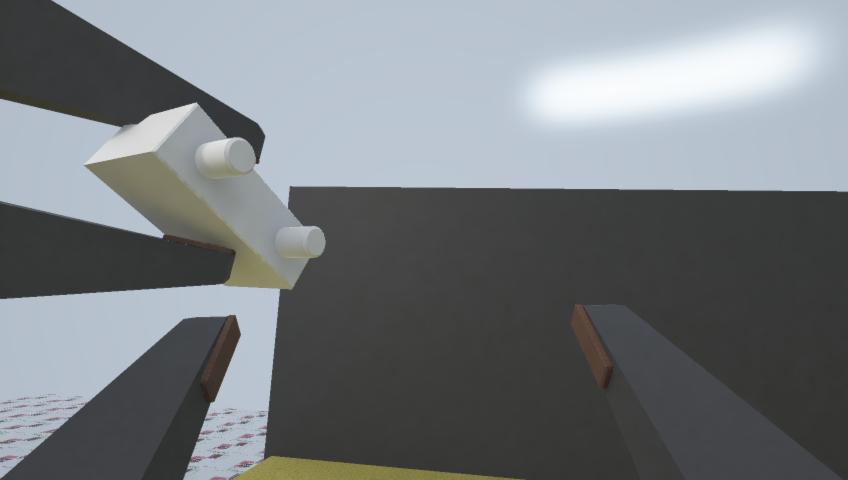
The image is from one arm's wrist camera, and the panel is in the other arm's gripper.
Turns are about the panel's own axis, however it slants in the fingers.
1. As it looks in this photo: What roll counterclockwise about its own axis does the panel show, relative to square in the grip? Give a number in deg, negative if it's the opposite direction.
-29.2
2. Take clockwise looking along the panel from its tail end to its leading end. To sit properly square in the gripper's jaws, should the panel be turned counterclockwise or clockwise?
Clockwise
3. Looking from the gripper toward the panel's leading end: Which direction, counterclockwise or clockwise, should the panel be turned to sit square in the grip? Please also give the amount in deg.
Clockwise, 29.2°
